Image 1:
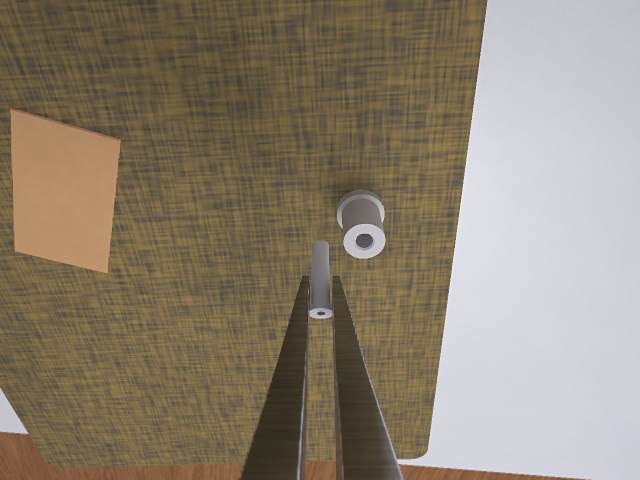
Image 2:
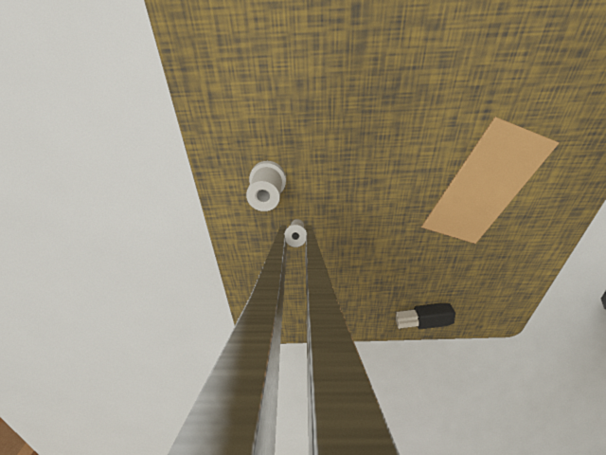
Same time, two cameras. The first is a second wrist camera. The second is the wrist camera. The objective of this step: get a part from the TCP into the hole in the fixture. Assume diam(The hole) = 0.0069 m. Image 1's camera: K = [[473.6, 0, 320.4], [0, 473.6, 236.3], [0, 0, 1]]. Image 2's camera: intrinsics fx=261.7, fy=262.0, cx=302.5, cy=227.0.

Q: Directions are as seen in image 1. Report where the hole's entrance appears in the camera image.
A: (364, 241)

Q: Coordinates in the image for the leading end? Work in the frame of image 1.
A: (320, 245)

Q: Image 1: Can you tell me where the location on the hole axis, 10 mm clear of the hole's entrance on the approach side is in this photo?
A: (366, 256)

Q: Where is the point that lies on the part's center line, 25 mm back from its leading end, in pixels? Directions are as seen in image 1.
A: (320, 309)

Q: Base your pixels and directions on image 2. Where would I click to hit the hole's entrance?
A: (263, 196)

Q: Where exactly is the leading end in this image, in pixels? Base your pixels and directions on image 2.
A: (297, 225)

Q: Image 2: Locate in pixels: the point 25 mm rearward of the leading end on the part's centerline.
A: (295, 235)

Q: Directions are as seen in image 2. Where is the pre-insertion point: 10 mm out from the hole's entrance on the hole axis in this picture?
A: (260, 205)

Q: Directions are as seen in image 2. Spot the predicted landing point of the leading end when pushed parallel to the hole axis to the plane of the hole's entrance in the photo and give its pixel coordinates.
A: (297, 210)

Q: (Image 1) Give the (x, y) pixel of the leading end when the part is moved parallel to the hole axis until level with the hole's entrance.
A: (320, 224)

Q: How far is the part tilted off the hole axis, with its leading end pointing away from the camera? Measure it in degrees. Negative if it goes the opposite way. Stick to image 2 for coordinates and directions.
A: 23

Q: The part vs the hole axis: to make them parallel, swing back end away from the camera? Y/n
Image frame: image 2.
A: yes

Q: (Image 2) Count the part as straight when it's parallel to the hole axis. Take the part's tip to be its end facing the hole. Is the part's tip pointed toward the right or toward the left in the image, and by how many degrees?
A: Toward the right, 5°

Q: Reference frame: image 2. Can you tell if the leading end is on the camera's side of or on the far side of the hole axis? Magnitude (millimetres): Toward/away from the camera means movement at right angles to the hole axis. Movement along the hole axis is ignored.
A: far side, 4.9 mm

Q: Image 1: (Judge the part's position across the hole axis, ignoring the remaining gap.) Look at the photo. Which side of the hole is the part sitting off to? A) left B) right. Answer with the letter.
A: A

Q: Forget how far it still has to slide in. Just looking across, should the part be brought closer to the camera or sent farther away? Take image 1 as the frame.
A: farther away

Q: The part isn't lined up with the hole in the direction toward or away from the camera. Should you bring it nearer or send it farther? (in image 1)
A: Farther
